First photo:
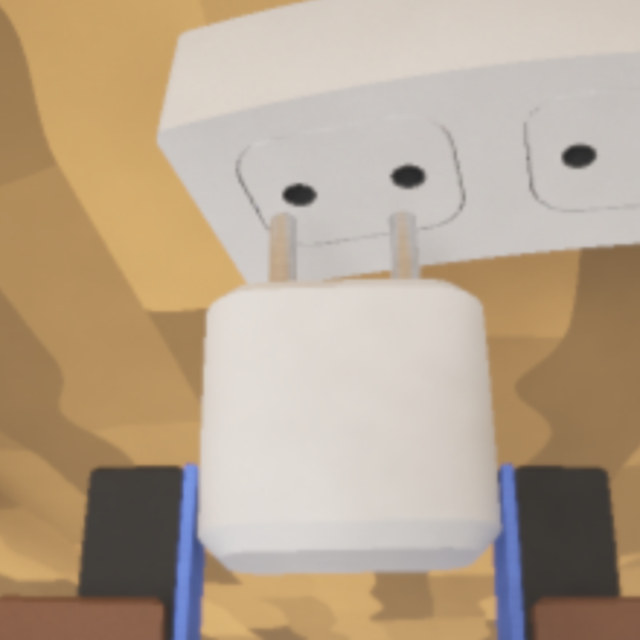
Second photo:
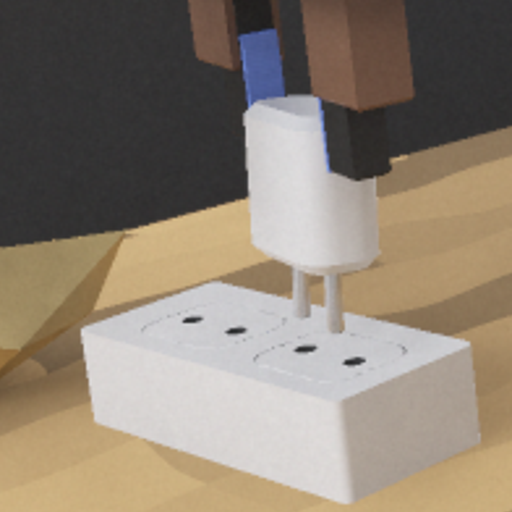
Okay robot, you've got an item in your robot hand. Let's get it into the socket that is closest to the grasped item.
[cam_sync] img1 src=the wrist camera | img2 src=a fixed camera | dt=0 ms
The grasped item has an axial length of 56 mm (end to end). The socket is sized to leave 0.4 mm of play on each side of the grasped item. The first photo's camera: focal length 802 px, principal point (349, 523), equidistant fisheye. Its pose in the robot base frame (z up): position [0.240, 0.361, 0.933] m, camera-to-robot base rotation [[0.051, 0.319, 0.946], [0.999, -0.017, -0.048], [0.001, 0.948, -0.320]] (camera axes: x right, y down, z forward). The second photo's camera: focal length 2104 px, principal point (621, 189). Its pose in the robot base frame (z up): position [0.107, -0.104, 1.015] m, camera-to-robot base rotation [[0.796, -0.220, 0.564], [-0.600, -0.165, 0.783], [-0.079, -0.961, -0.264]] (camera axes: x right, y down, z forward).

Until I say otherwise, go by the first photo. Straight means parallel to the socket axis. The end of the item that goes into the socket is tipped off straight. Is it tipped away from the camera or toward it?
toward
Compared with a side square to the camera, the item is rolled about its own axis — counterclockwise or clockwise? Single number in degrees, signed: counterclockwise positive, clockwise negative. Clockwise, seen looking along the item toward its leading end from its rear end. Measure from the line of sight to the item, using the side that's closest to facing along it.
0
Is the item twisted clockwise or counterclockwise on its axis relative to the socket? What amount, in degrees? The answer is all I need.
14° clockwise
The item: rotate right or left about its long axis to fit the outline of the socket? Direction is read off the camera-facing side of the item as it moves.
left
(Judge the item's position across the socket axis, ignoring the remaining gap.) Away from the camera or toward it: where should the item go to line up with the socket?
Away from it
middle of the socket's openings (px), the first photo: (353, 185)
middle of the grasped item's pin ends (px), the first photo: (342, 216)
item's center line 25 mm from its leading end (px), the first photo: (345, 354)
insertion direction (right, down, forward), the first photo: [0.00, -0.95, 0.32]
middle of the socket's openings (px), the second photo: (329, 355)
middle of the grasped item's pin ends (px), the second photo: (319, 324)
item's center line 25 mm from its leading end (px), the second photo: (313, 228)
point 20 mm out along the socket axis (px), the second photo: (320, 280)
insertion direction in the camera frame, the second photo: [0.08, 0.96, 0.26]
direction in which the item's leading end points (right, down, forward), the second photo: [0.02, 0.98, 0.20]
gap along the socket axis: 9.4 mm
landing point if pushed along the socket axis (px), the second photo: (323, 359)
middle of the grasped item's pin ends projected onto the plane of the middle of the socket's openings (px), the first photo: (343, 175)
